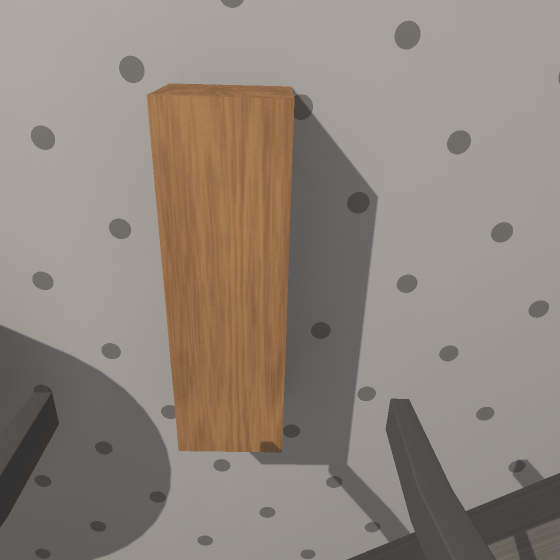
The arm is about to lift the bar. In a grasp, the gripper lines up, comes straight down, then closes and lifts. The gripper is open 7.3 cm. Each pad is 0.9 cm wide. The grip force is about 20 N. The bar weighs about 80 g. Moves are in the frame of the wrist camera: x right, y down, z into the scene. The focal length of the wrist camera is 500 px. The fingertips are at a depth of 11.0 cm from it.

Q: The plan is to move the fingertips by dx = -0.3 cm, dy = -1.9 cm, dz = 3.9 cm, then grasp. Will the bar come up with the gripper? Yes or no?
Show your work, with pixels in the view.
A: Open fingertips: (104, 310) and (349, 315)
Their height above the table: 3.4 cm
Way in: clear.
Between the pads: nothing. They close 0.4 cm short of it.
Answer: No
